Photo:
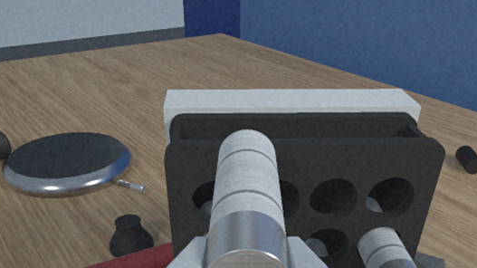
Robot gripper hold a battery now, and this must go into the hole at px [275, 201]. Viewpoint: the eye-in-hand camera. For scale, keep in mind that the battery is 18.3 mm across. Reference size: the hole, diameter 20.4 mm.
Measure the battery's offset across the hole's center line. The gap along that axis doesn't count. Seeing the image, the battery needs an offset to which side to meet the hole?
The right
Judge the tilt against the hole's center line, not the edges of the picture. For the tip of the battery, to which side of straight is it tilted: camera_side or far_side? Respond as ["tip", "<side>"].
["tip", "far_side"]
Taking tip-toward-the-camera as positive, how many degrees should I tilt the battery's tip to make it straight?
2 degrees
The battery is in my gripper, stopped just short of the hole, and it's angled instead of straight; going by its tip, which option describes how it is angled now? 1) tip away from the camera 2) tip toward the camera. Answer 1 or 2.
1
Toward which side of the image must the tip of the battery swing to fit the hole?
Left
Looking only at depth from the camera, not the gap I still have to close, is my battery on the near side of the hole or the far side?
It's on the near side.
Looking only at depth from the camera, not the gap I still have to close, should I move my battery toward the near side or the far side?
Toward the far side.
